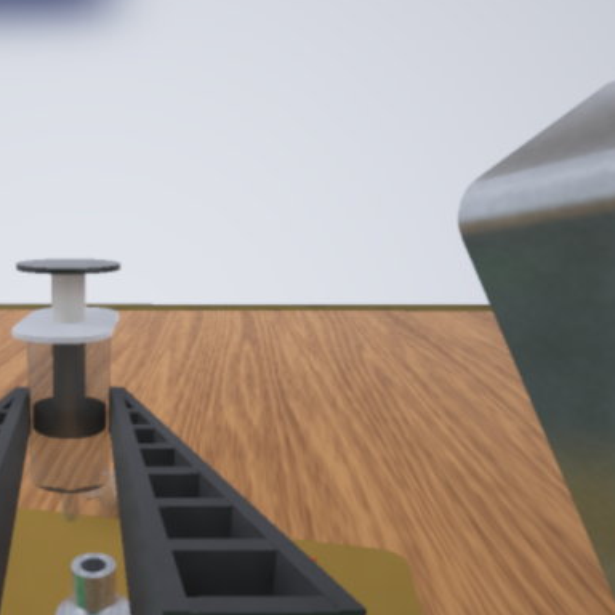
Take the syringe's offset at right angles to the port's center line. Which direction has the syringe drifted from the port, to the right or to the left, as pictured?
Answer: It has drifted to the left.
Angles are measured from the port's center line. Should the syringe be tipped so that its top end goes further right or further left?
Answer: left
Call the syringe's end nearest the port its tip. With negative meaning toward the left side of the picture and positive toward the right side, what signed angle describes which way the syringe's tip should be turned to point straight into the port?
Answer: +2°
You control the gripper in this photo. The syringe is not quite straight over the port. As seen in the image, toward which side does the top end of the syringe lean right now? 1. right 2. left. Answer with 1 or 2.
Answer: 1
